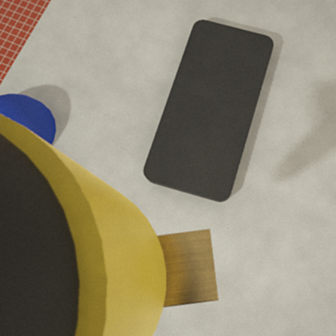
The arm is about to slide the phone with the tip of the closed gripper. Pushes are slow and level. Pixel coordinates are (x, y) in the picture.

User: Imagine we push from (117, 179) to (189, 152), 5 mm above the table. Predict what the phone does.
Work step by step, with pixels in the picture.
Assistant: In the picture, it goes mostly right.
The center of mass is at (211, 107).
The push's line passes below the center of mass.
Pushing right, below the center of mass, turns it counterclockwise.
Answer: It slides, and turns counterclockwise by about 20° (seen from above).
